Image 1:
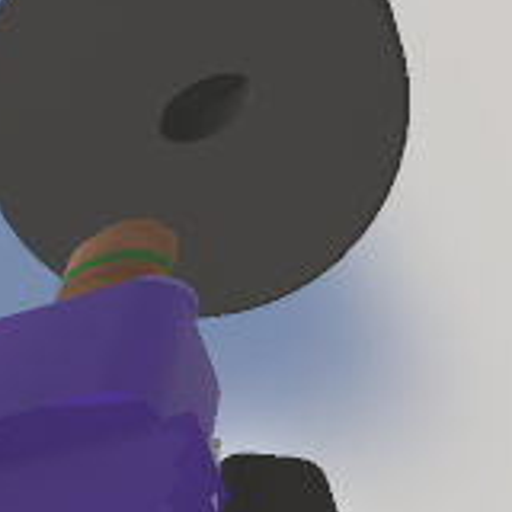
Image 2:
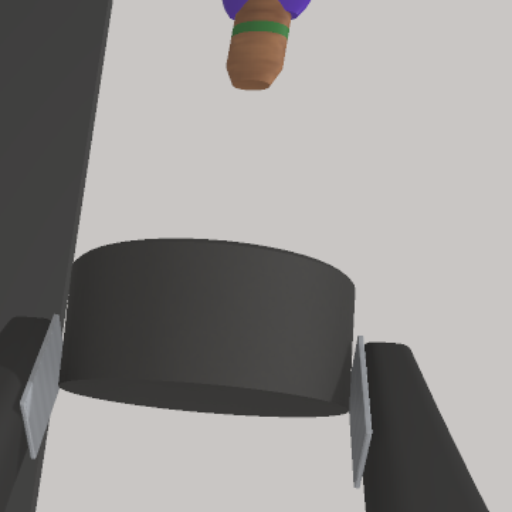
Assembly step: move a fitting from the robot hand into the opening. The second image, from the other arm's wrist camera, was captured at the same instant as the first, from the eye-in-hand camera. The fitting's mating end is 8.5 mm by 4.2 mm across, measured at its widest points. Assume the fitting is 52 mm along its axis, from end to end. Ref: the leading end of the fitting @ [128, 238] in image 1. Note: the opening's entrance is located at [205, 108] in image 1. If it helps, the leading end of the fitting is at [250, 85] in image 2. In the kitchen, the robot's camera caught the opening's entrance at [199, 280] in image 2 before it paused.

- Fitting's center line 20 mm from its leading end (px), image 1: [88, 361]
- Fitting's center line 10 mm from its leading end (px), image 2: [261, 24]
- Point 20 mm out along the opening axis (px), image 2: [210, 145]
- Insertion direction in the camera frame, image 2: [-0.09, 0.98, -0.17]
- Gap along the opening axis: 29.4 mm
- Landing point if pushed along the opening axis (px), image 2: [235, 281]
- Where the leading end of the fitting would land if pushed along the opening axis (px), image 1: [153, 134]
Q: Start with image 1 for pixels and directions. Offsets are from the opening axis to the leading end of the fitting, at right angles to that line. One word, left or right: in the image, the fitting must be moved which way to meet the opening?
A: right
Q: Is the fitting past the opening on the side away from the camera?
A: Yes
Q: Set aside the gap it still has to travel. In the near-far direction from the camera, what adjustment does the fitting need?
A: Move it nearer the camera.
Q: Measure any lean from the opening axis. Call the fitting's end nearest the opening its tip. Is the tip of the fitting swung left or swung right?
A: It's swung right.
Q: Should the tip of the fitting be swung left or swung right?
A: It should be swung left.
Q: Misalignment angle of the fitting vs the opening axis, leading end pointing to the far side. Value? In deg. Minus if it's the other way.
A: -5.4
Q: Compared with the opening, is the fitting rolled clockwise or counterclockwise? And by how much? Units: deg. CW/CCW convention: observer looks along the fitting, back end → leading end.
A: 11.2° clockwise
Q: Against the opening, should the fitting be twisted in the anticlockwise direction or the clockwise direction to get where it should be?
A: anticlockwise
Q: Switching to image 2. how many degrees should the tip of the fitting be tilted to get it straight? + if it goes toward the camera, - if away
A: -2.5°
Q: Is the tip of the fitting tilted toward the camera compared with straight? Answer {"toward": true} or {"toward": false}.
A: {"toward": true}
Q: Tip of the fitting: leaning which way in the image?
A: Left
